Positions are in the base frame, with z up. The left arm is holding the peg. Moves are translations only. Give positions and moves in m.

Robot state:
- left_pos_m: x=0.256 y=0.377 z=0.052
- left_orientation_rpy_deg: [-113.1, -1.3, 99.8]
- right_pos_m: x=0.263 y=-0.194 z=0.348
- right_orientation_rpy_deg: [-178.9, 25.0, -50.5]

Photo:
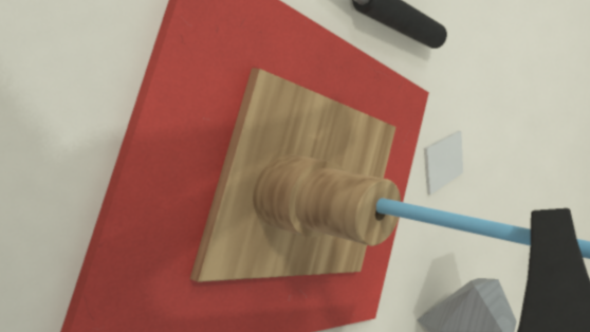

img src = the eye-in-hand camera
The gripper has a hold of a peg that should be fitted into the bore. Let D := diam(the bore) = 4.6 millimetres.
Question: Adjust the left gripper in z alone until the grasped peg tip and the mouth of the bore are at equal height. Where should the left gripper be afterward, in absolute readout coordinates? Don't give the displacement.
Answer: x=0.256 y=0.377 z=0.052
